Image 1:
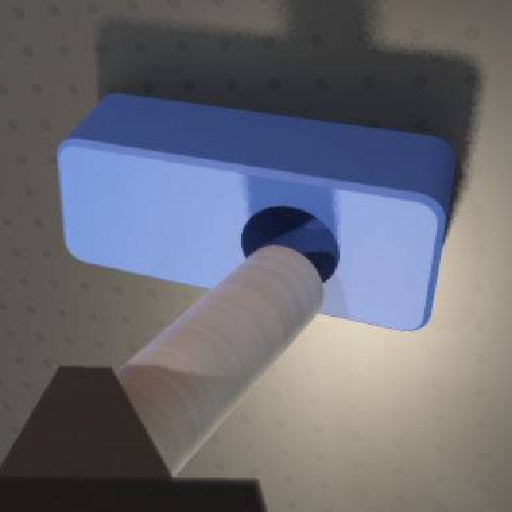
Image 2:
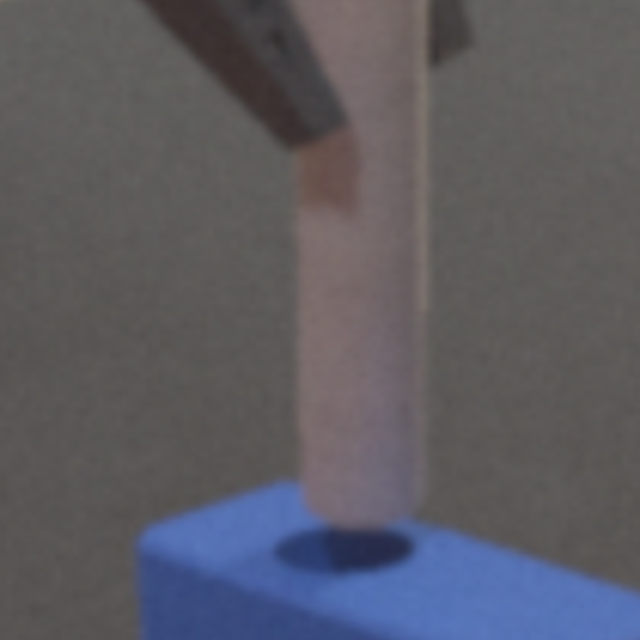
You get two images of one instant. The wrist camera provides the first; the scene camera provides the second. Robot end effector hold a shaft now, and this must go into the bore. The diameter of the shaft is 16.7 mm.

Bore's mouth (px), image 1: [289, 248]
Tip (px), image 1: [282, 285]
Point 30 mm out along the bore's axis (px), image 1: [248, 345]
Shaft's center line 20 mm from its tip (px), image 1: [236, 331]
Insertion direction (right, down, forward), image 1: [0.40, -0.46, 0.79]
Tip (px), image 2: [362, 493]
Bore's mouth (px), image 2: [344, 549]
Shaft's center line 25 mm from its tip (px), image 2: [361, 336]
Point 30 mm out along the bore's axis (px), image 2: [339, 337]
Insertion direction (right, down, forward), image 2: [0.05, 0.93, 0.37]
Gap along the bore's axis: 6.8 mm
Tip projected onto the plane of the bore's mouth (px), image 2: [363, 541]
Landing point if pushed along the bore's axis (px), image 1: [290, 265]
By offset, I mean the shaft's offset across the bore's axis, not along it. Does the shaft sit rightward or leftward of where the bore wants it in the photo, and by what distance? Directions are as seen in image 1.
Rightward, 1.5 mm
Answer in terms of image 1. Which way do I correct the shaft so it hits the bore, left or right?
left
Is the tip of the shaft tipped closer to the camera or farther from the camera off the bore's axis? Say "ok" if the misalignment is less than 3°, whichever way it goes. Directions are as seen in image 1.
Farther
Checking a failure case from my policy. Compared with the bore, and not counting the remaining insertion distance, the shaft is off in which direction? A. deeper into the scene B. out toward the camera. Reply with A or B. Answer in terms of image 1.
A
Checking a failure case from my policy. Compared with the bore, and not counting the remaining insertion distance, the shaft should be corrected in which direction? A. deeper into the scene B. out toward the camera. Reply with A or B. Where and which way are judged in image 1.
B
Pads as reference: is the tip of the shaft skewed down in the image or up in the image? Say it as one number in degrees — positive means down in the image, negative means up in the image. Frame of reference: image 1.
-4
